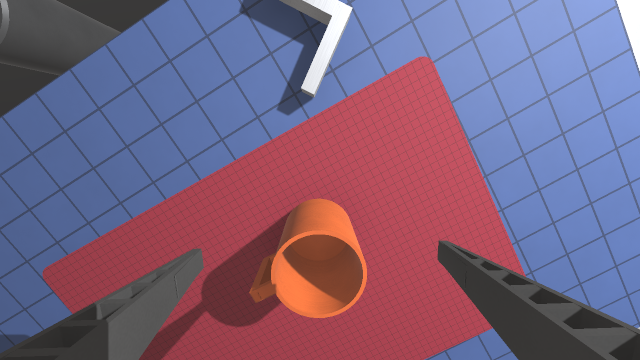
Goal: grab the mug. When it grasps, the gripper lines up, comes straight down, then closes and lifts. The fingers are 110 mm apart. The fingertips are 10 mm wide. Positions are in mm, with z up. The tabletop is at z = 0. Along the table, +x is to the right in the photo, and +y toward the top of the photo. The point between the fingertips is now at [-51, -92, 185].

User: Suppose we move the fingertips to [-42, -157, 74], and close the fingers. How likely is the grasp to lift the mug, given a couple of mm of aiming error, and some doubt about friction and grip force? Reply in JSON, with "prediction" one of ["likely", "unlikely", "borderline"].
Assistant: {"prediction": "likely"}

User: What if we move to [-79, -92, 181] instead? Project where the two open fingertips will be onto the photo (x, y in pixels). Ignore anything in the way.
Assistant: [150, 254] and [378, 246]

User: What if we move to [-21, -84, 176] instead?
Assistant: [269, 235] and [490, 228]
